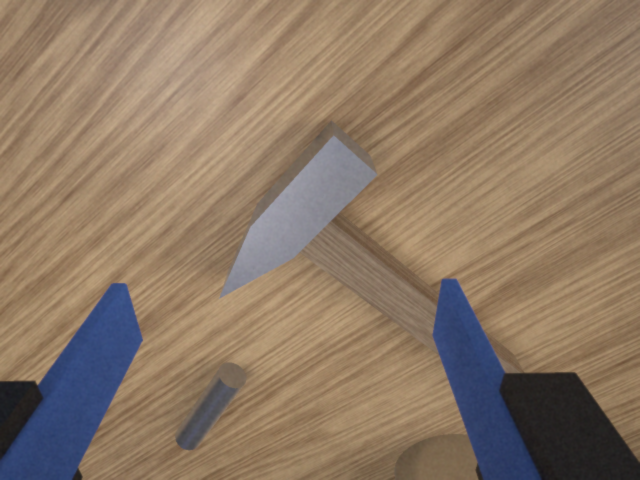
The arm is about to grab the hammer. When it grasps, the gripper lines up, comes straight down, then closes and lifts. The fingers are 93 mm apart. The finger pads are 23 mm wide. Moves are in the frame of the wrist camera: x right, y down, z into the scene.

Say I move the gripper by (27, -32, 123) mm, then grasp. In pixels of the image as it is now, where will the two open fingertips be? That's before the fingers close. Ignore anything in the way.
(271, 223) and (424, 221)

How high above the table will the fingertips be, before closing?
17 mm

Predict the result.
A finger hits the hammer on the way in.
